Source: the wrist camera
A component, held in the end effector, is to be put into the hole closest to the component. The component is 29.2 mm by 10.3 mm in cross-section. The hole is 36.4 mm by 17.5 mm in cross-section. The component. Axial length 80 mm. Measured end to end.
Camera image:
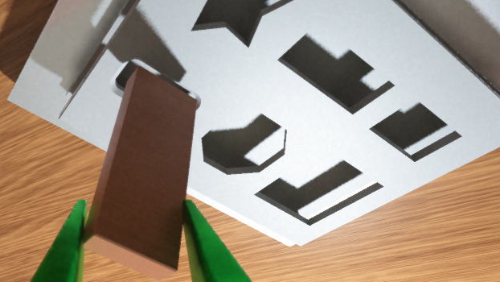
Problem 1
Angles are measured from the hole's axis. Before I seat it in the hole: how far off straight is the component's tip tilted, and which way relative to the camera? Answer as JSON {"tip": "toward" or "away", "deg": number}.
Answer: {"tip": "toward", "deg": 4}
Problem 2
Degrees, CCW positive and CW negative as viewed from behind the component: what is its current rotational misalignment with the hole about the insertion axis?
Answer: 3°
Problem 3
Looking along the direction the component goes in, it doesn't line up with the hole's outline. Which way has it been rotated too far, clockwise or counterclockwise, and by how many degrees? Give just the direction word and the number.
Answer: counterclockwise 3
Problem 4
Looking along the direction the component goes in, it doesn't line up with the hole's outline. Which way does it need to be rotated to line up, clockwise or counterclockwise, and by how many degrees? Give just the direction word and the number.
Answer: clockwise 3
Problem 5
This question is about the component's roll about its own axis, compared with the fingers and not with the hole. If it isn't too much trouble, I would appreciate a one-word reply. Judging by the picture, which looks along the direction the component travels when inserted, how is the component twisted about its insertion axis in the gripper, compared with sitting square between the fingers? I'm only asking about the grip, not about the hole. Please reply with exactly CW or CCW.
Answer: CW
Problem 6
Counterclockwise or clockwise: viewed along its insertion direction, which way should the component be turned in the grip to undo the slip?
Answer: It should be turned counterclockwise in the grip.
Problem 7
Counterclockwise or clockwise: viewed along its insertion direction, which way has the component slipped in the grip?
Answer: It has slipped clockwise in the grip.
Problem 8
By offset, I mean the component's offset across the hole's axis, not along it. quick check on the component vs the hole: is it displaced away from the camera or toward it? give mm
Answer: toward the camera, 6.8 mm
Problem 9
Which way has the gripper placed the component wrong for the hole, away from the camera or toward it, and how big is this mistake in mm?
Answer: Toward the camera, 6.8 mm.
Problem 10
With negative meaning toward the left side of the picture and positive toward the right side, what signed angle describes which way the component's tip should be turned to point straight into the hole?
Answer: -5°
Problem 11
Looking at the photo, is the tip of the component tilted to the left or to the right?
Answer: To the right.
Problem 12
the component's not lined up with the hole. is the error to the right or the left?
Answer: to the right
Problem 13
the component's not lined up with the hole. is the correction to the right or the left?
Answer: to the left
